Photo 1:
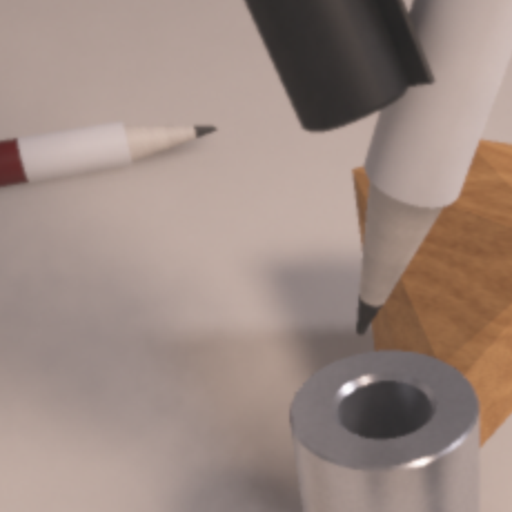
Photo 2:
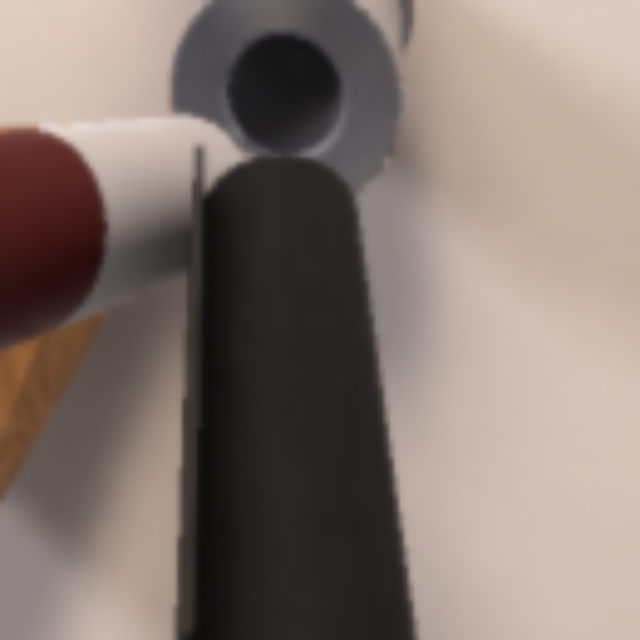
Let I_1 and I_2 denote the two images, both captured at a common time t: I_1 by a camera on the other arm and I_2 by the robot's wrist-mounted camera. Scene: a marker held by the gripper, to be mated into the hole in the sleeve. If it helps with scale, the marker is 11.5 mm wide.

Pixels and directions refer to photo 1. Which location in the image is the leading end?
x=360, y=332
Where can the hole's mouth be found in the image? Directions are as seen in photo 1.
x=384, y=405
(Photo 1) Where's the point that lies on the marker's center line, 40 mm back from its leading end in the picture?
x=455, y=48
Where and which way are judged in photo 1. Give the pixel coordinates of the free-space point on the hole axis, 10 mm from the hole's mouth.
x=379, y=343
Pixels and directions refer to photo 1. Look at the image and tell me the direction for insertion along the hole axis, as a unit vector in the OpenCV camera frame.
[0.04, 0.74, 0.67]
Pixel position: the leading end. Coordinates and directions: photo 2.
x=272, y=172
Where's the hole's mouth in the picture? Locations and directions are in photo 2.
x=284, y=95
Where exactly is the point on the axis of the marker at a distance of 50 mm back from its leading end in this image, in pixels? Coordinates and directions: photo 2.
x=28, y=228
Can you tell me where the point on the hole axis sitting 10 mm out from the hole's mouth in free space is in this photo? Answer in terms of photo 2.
x=274, y=126
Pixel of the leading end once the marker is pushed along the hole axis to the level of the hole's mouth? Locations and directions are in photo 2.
x=280, y=140
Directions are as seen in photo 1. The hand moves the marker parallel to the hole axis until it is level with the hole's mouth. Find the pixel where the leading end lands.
x=365, y=387
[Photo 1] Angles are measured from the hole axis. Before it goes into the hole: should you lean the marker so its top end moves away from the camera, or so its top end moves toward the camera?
away
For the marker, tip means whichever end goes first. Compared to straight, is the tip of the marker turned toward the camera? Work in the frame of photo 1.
No
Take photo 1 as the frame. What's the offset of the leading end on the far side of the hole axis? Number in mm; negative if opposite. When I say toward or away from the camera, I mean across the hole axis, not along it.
4
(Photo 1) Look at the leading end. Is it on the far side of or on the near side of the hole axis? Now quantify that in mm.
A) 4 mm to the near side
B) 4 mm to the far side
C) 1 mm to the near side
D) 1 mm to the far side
B
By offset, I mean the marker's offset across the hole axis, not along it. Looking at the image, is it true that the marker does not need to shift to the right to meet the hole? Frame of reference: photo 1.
No
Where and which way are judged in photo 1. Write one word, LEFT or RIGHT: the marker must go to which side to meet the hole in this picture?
RIGHT
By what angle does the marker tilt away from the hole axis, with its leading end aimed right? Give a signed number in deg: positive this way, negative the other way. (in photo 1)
-18
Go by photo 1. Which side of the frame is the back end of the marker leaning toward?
Right
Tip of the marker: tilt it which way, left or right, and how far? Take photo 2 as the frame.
16° to the left
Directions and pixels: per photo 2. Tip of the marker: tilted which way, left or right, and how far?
16° to the right
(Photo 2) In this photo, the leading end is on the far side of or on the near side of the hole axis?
Far side
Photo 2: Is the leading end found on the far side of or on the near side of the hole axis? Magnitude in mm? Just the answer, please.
Far side, 5 mm
